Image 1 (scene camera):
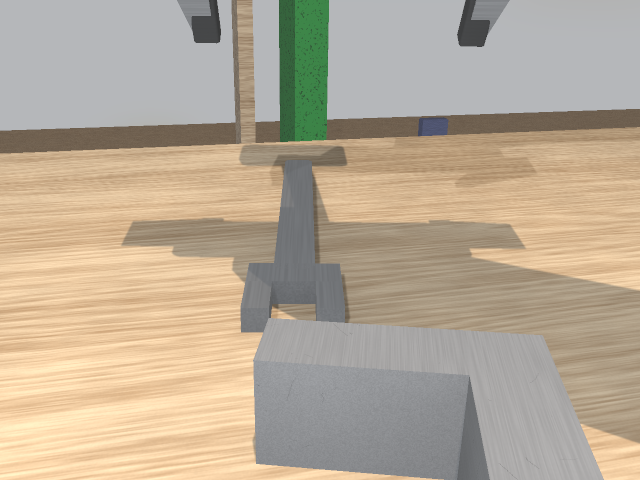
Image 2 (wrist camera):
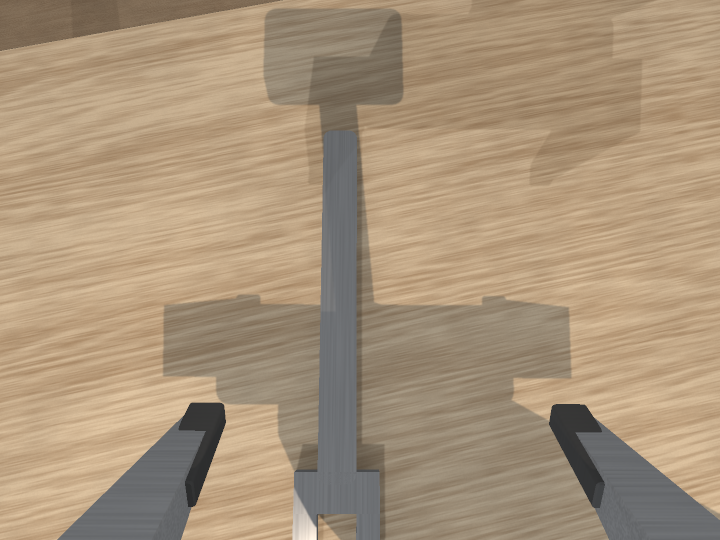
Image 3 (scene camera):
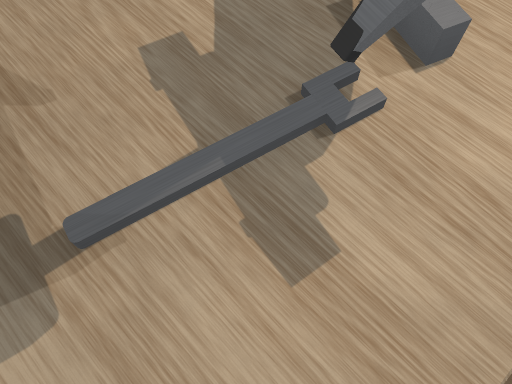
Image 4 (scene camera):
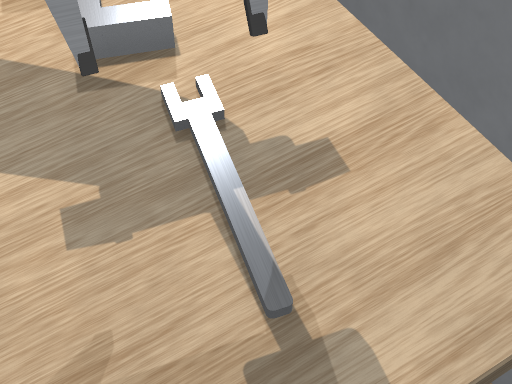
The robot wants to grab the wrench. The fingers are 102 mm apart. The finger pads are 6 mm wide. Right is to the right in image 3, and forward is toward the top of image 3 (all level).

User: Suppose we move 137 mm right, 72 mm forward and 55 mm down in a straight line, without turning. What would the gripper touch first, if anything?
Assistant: Nothing
